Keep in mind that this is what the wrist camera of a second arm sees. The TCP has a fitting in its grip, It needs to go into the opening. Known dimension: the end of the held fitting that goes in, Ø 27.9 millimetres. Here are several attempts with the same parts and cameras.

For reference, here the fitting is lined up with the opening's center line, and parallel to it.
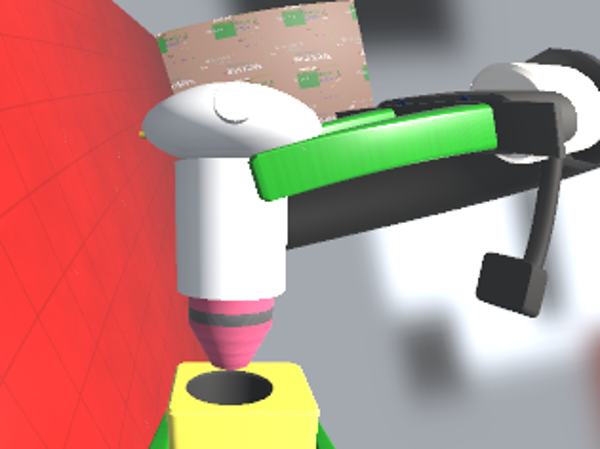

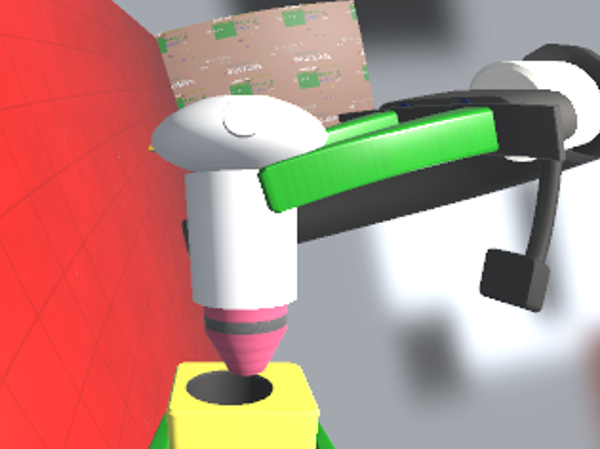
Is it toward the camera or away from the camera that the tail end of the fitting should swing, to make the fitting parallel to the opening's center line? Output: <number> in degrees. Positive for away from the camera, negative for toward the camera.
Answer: +1

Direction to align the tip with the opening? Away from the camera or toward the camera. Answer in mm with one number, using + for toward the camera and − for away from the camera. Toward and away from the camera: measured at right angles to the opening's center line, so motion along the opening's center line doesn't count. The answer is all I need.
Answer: +3
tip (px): [246, 368]

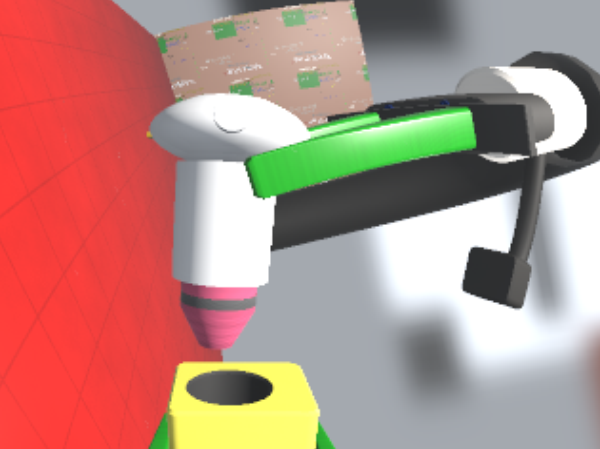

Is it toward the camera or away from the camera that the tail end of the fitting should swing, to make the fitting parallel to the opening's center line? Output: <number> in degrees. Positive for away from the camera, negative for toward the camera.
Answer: +1

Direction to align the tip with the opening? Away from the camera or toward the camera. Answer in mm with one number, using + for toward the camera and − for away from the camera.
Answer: +19
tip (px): [215, 343]

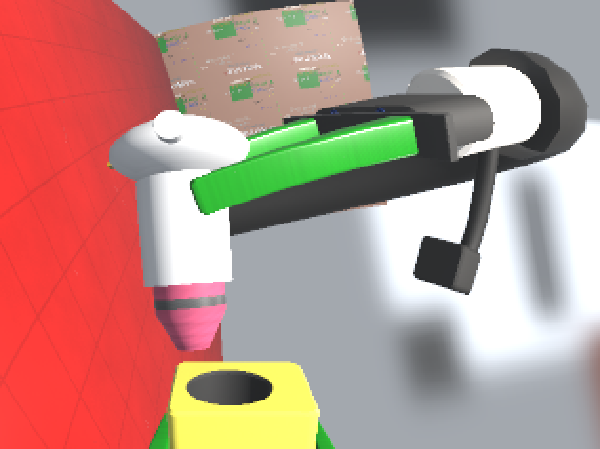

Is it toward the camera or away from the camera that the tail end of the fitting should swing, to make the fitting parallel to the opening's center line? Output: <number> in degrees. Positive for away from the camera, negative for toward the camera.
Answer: -9

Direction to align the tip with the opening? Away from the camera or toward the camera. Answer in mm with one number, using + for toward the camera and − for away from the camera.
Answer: +27
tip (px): [193, 347]

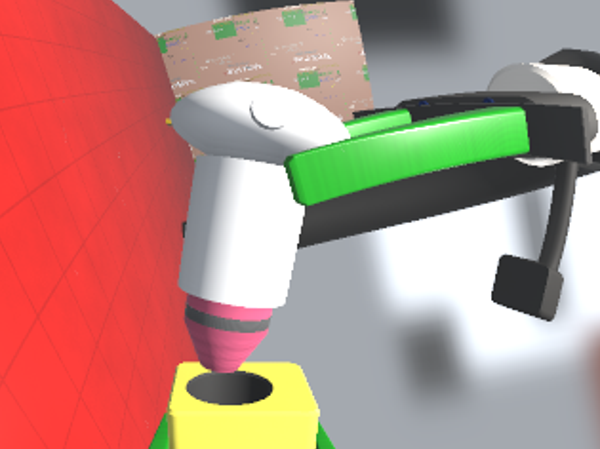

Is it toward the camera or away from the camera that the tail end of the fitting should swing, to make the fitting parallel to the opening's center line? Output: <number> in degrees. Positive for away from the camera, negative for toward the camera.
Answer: +1

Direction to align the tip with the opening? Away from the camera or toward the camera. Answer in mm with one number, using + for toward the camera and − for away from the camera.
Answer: -2
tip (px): [218, 364]

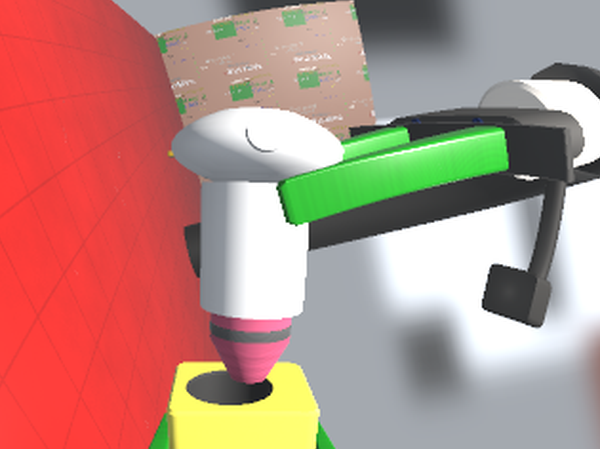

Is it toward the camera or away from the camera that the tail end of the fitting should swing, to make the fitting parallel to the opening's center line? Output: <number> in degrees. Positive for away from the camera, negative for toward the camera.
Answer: 0

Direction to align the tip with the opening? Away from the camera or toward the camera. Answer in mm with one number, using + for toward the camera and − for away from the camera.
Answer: +5
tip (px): [248, 375]

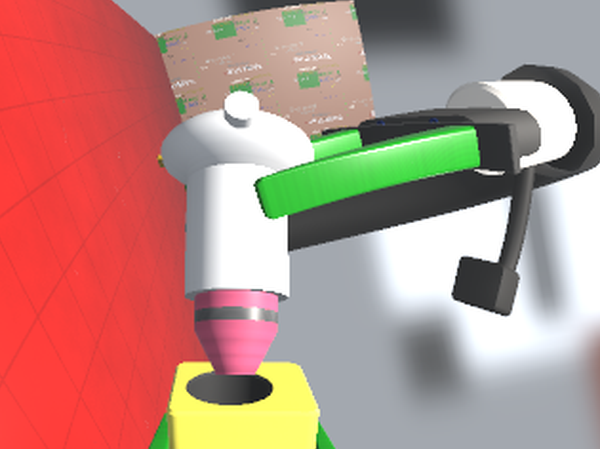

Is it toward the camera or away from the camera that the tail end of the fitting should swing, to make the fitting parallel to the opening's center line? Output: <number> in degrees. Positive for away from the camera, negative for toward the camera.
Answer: -22

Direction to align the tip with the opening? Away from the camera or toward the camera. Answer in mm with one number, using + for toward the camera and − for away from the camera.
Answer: -6
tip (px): [235, 374]

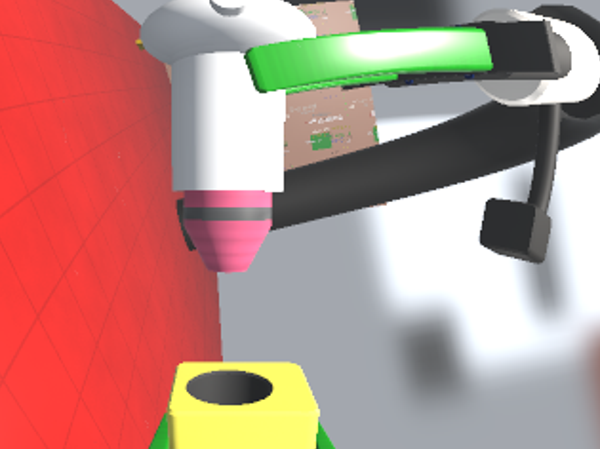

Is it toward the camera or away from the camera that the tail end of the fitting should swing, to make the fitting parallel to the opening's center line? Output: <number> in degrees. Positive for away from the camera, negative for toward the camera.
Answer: 0

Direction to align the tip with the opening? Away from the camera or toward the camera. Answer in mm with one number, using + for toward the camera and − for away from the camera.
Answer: +3
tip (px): [227, 269]
